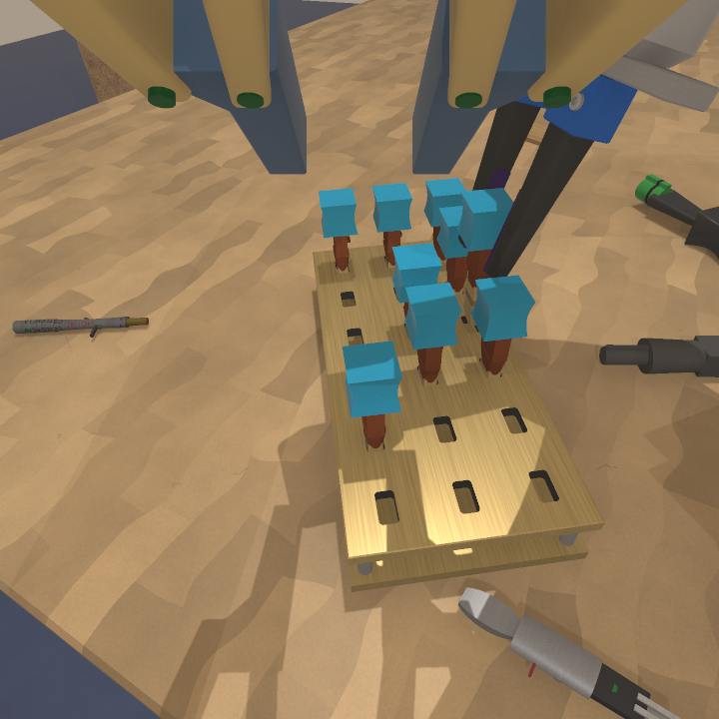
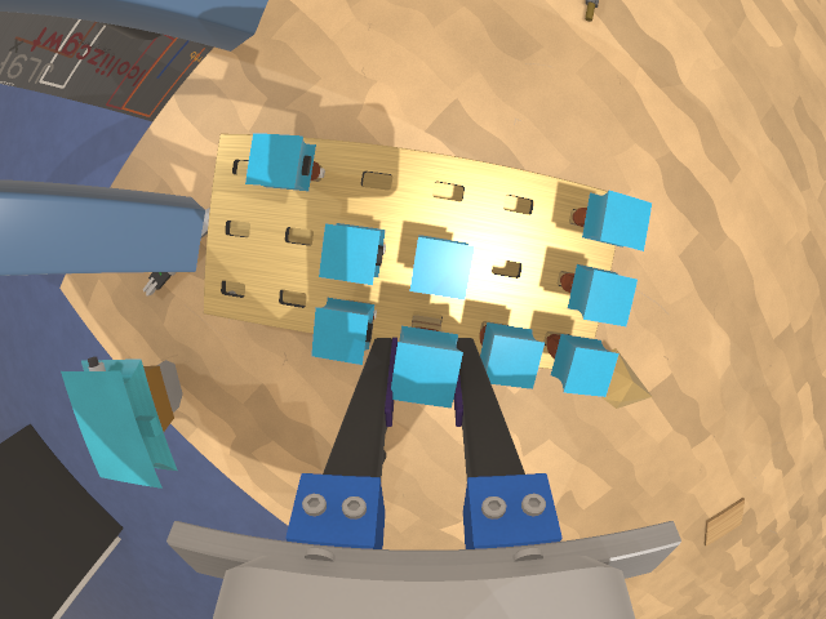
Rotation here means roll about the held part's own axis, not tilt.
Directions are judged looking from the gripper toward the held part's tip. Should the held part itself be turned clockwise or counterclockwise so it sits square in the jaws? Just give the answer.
Counterclockwise
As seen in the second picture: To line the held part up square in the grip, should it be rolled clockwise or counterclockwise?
Counterclockwise
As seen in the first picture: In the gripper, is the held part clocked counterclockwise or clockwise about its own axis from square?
Clockwise
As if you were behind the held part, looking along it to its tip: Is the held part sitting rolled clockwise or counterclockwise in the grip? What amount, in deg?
Clockwise, 9°
